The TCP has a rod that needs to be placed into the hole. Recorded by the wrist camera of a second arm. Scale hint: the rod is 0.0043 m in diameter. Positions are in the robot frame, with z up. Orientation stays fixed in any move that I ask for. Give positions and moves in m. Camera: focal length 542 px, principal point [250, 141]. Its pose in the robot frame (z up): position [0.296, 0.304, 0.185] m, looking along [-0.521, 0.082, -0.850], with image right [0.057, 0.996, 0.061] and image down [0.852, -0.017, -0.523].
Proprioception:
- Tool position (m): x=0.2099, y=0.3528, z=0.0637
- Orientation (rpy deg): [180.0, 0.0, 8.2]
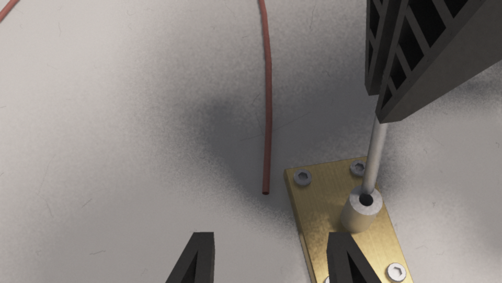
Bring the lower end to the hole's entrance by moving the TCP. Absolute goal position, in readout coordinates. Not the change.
x=0.2129, y=0.3522, z=0.0623

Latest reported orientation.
[180.0, 0.0, 8.2]

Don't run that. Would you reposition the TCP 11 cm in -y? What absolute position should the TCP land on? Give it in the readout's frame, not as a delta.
x=0.2099, y=0.2428, z=0.0637
